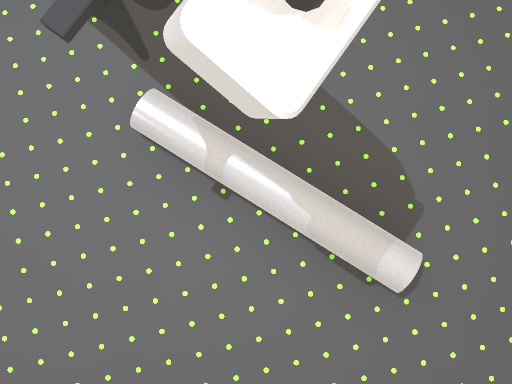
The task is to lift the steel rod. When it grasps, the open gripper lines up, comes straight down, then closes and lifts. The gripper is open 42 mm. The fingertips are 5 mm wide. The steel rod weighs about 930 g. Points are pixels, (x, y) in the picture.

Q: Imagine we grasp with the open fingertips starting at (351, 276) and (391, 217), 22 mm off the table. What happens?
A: It slips out of the fingers as they lift.
